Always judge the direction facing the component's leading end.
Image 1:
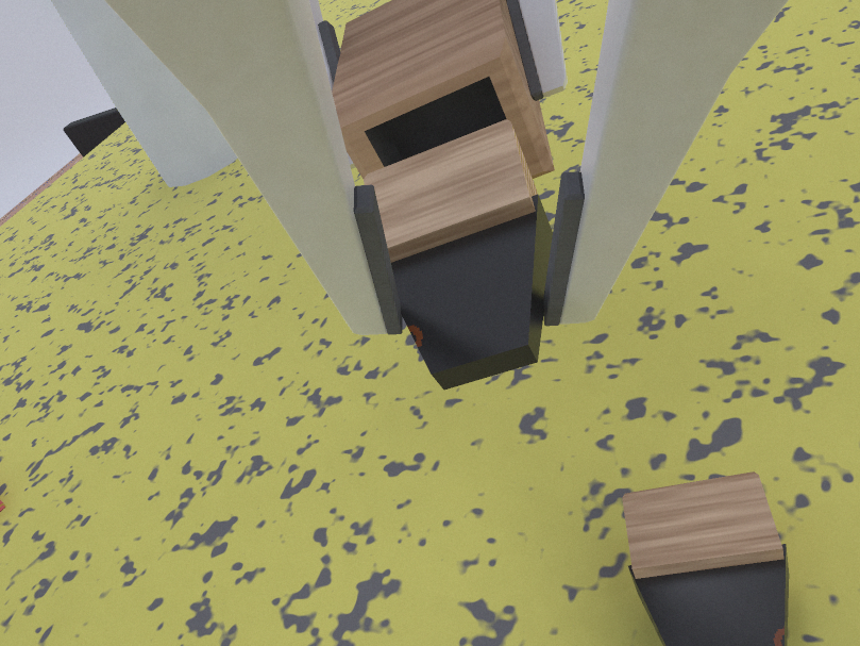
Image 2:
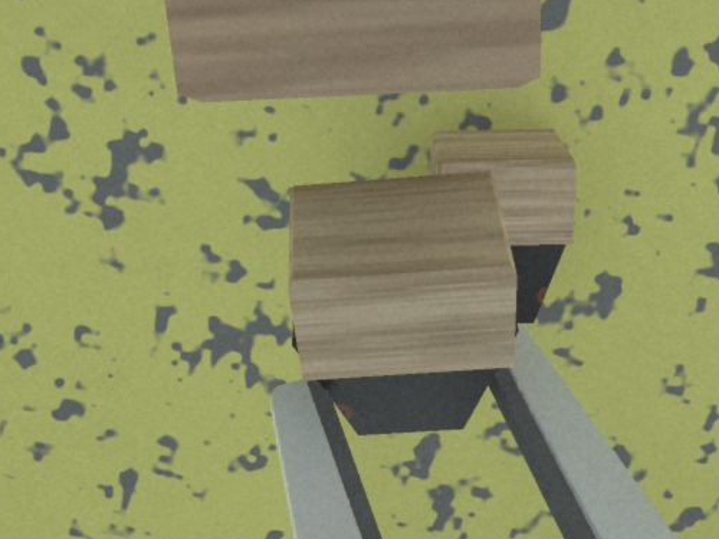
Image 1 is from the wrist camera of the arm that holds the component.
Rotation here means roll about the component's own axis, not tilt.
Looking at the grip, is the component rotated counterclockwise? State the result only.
No

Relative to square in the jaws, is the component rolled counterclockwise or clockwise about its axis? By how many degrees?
Clockwise, 17.7°
